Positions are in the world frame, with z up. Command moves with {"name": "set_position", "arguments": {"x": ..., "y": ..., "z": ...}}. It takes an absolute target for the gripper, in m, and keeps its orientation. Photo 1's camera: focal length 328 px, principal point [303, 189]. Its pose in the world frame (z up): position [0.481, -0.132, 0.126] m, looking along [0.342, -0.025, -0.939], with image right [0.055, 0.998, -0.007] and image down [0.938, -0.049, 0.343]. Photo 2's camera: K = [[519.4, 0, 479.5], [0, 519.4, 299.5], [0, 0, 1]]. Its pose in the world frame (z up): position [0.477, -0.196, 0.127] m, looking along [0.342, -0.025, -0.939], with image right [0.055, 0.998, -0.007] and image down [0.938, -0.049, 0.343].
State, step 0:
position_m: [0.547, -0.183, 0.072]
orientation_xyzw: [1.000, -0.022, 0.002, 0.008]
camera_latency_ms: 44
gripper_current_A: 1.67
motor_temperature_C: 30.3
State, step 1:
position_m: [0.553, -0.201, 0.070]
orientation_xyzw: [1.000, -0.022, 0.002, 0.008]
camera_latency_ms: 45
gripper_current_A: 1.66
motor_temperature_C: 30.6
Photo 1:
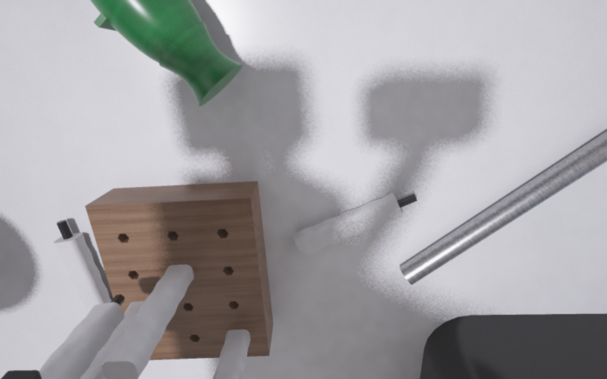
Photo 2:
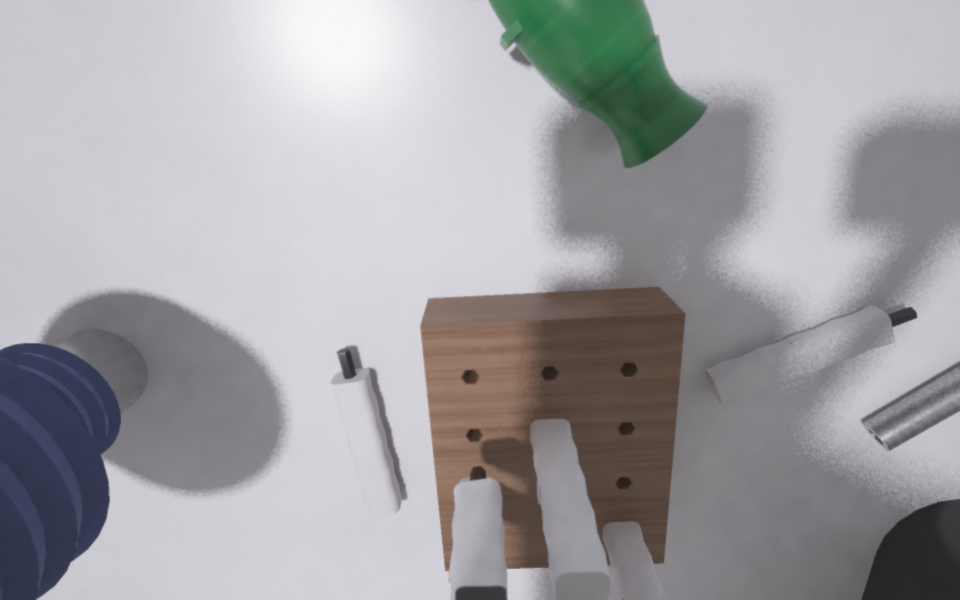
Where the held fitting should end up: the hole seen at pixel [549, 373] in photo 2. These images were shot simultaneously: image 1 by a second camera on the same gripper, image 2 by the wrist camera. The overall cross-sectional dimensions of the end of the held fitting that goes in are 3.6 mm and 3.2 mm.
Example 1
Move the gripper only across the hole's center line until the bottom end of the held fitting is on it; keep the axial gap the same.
{"name": "set_position", "arguments": {"x": 0.536, "y": -0.183, "z": 0.070}}

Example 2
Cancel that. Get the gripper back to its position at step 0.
{"name": "set_position", "arguments": {"x": 0.547, "y": -0.183, "z": 0.072}}
